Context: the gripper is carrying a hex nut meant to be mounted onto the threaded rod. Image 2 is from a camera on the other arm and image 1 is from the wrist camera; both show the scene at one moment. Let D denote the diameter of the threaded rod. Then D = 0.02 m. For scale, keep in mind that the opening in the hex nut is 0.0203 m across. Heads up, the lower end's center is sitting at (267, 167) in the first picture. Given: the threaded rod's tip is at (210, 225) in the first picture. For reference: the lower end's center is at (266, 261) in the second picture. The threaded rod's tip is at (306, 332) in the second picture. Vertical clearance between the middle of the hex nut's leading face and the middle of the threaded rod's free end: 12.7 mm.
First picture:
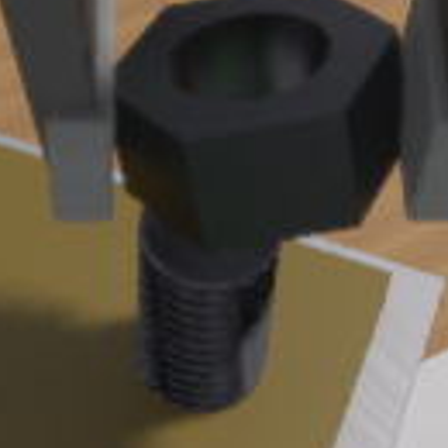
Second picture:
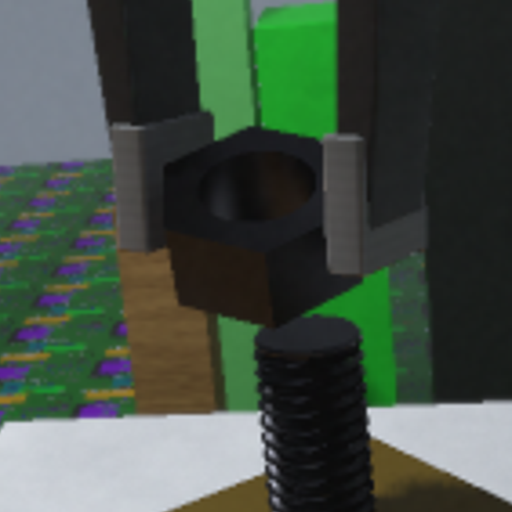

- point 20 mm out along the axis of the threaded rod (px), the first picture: (216, 134)
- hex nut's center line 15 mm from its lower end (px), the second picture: (258, 194)
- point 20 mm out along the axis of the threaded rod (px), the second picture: (297, 225)
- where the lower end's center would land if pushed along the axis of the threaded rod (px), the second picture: (273, 328)
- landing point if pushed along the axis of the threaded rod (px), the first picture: (261, 222)

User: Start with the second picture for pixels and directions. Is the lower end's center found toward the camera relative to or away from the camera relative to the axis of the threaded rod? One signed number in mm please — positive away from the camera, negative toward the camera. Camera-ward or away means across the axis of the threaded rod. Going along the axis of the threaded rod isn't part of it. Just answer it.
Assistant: 3.5

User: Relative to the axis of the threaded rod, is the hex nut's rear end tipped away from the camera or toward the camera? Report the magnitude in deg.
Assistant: toward, 22°
